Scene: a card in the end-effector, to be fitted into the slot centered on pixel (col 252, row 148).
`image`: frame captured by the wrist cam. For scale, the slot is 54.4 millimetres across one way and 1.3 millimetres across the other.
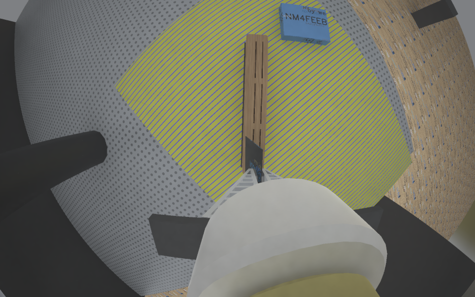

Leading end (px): (245,156)
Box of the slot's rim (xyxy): [251, 130, 254, 167]
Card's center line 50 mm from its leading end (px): (253,167)
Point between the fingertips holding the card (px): (257,171)
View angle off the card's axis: 17°
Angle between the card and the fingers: 8°
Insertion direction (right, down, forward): [0.00, -0.21, 0.98]
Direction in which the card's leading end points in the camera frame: [-0.14, -0.22, 0.97]
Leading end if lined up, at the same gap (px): (253,150)
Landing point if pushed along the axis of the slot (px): (245,154)

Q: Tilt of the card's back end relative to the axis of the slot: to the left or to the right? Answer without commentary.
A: Right

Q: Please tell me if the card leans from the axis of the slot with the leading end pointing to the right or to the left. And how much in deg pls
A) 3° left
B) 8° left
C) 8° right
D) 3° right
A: B

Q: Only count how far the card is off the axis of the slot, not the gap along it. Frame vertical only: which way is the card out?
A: Toward the bottom

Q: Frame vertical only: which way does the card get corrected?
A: Toward the top

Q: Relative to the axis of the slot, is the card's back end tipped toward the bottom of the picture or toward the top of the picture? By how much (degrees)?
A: 0°
